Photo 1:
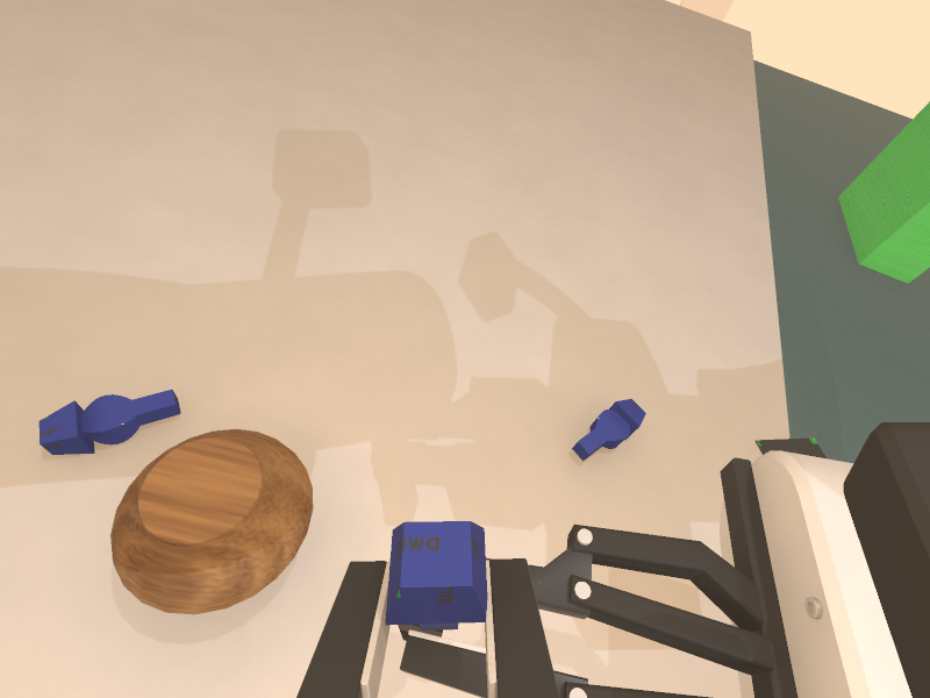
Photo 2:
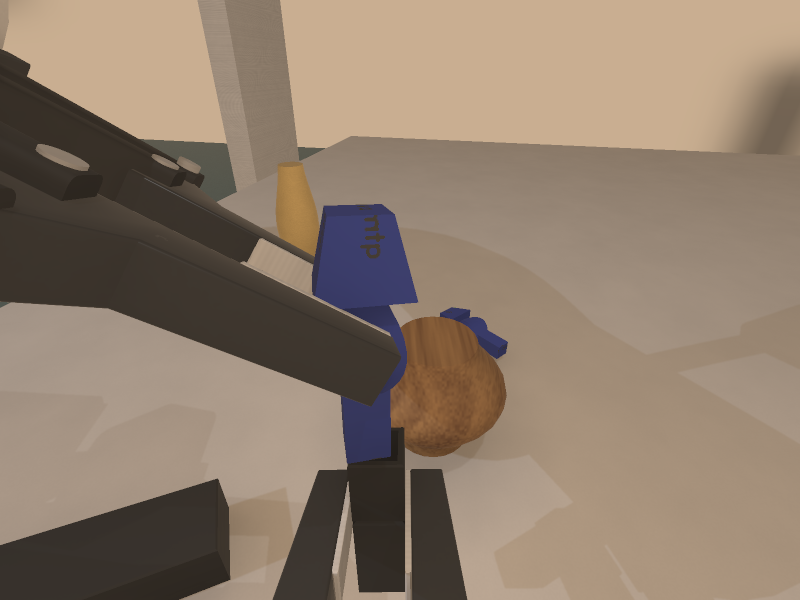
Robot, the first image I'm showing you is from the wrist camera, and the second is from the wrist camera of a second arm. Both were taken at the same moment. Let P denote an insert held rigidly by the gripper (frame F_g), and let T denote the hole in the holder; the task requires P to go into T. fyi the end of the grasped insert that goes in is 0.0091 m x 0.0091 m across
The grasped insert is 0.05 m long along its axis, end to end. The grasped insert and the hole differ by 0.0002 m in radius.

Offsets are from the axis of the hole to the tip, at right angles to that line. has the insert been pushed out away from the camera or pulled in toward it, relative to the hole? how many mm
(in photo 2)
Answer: pulled in toward the camera, 4 mm

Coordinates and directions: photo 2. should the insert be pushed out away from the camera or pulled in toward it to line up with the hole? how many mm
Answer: pushed out away from the camera, 4 mm

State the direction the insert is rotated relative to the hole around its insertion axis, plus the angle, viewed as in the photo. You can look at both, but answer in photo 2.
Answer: counterclockwise, 13°

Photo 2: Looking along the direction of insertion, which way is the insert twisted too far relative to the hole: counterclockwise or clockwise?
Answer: counterclockwise

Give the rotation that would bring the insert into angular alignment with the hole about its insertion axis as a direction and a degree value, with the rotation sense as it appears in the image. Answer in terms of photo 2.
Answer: clockwise 13 deg

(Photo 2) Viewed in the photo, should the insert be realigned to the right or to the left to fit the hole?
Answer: Right

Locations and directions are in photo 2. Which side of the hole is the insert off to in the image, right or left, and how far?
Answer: Left, 2 mm

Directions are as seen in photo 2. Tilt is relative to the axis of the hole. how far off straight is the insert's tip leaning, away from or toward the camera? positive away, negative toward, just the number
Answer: -2°
